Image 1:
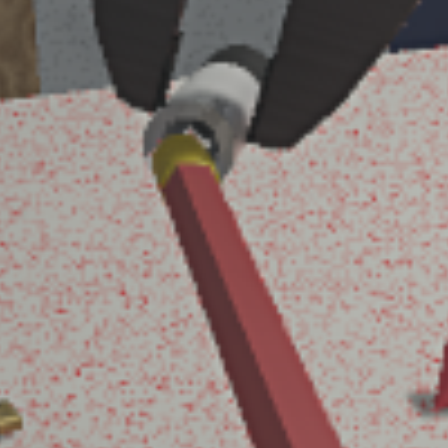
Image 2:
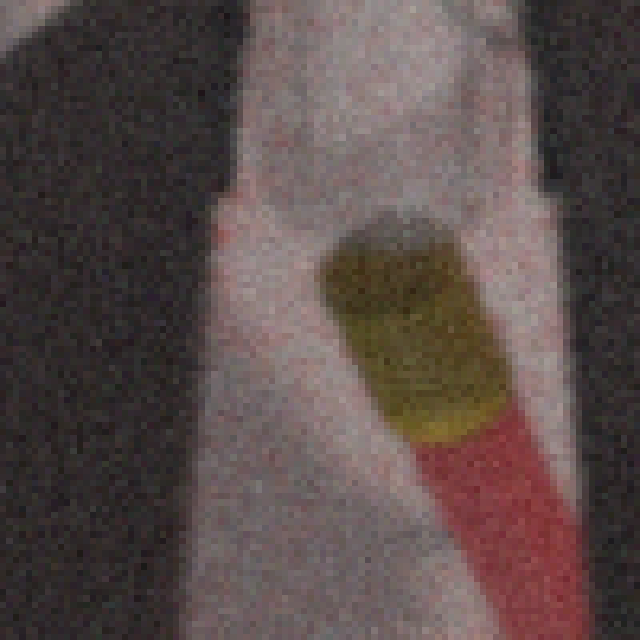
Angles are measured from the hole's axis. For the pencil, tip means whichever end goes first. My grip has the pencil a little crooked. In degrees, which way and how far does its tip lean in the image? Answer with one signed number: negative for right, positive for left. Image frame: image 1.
18°
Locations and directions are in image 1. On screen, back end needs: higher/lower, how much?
Higher, 5°
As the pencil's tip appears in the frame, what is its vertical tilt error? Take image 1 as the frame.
Tip tilted up
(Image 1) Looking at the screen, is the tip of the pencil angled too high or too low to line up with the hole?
Too high
